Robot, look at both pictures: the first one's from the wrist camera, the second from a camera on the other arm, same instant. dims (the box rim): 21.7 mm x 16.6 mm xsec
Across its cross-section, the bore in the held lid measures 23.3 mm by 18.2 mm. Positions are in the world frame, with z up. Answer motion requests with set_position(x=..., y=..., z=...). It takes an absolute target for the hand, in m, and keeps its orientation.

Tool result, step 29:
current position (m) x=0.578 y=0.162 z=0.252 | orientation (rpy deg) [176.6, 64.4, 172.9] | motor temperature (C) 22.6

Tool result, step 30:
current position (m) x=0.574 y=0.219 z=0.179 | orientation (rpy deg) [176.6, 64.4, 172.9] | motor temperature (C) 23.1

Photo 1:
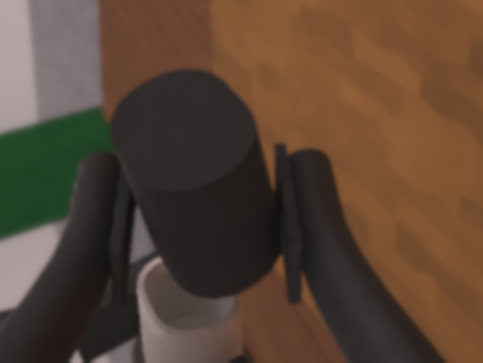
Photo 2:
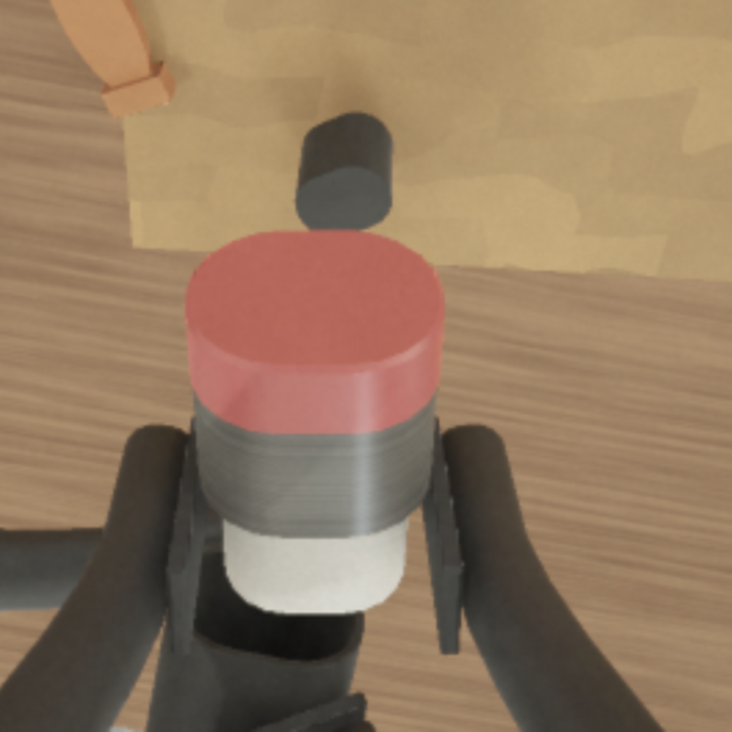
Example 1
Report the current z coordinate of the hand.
0.179 m

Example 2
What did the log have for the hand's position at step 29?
x=0.578 y=0.162 z=0.252

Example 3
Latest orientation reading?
[176.6, 64.4, 172.9]

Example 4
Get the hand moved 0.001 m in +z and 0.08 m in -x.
set_position(x=0.494, y=0.219, z=0.180)
